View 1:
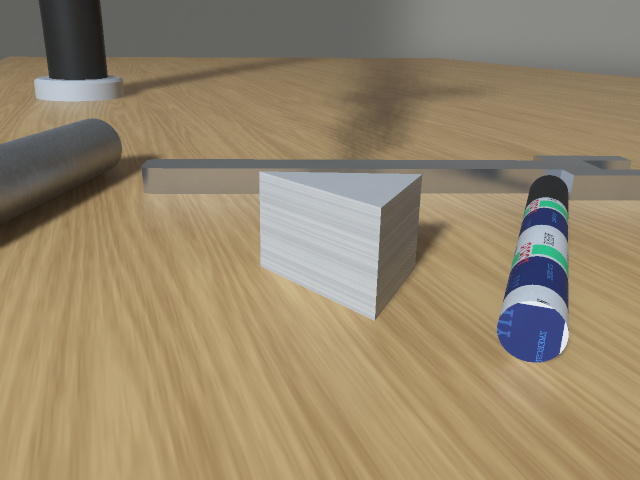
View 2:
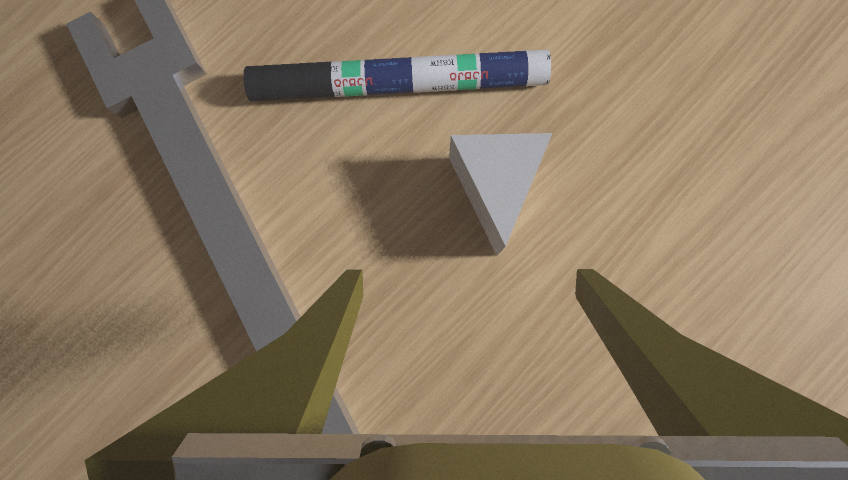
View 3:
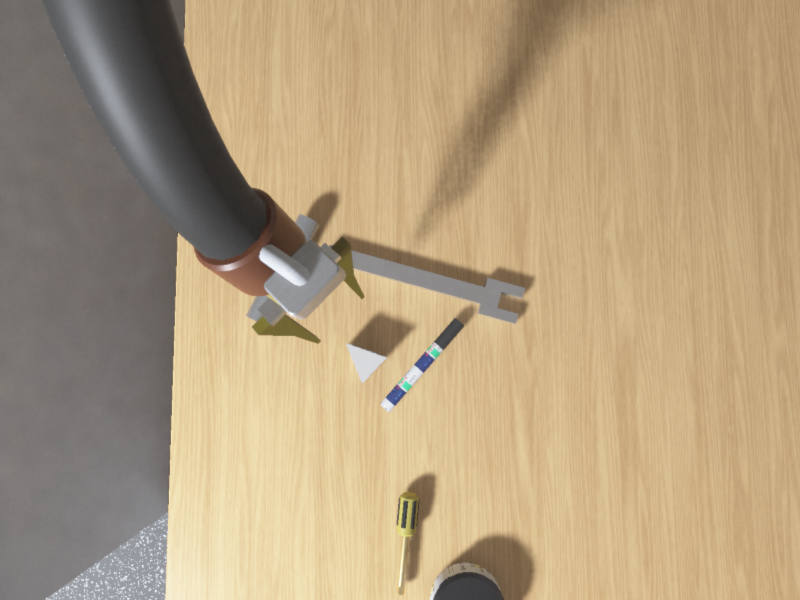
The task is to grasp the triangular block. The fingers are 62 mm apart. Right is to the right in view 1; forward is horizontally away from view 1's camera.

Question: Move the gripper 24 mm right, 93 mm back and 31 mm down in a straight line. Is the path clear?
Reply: Yes
